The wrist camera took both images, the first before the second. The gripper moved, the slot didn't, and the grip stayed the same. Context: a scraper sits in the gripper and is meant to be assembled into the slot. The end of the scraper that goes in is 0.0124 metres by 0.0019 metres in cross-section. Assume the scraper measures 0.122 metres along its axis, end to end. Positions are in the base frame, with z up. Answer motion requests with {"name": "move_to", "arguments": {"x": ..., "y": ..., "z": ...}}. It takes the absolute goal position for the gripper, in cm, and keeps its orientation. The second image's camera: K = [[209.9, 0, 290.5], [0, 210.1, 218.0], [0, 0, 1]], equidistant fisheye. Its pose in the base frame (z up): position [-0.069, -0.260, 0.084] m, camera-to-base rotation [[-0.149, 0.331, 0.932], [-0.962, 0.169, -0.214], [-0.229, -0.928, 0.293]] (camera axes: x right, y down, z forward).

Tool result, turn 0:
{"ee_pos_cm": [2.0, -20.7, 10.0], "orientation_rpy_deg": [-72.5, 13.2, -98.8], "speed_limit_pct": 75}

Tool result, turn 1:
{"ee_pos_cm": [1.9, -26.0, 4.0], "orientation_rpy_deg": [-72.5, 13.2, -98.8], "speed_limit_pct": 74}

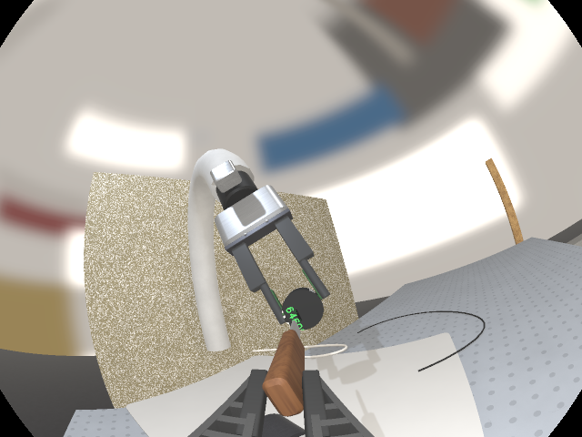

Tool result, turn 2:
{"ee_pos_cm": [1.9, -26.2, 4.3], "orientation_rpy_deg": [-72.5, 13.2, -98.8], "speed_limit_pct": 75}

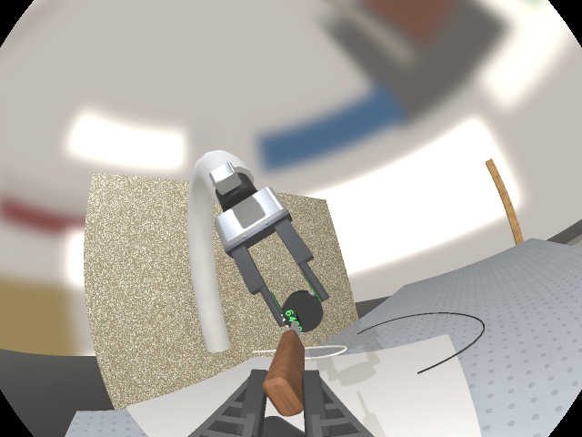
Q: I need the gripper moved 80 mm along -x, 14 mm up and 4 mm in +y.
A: {"name": "move_to", "arguments": {"x": -6.1, "y": -25.8, "z": 5.7}}
